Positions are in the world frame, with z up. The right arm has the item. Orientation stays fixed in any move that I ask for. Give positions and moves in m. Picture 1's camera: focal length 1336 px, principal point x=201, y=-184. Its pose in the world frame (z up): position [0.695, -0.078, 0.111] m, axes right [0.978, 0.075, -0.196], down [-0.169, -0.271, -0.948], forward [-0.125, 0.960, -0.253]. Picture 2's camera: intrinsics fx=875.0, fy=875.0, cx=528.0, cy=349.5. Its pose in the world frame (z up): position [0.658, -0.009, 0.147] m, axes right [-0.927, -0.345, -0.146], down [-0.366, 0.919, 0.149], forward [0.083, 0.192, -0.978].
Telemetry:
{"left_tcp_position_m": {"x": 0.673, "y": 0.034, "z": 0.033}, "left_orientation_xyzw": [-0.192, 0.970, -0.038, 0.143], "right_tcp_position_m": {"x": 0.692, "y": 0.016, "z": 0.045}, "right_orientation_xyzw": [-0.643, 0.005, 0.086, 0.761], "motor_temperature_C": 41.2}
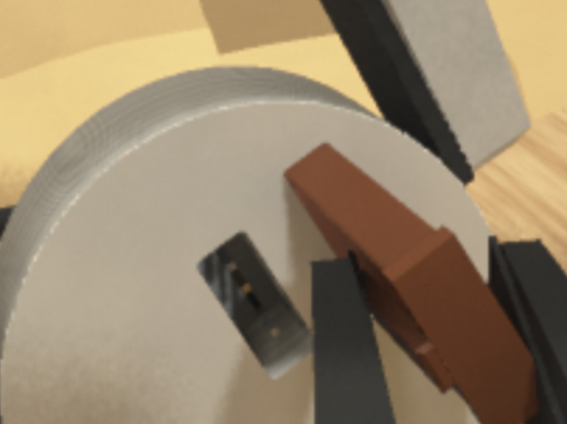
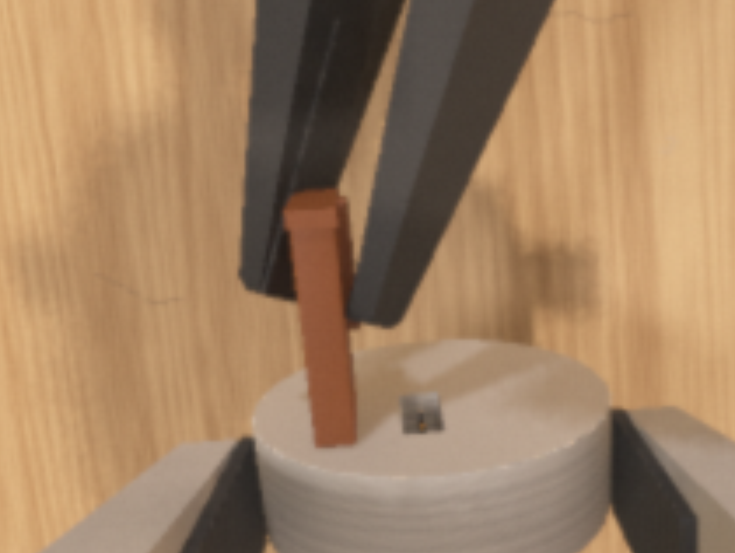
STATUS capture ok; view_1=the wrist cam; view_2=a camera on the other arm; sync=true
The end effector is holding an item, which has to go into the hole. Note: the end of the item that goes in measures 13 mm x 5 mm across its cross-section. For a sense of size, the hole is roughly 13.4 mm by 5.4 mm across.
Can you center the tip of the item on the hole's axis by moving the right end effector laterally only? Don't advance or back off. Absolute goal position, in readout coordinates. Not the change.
{"x": 0.684, "y": 0.012, "z": 0.039}
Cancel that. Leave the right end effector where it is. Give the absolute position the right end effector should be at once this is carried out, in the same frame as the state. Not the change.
{"x": 0.692, "y": 0.016, "z": 0.045}
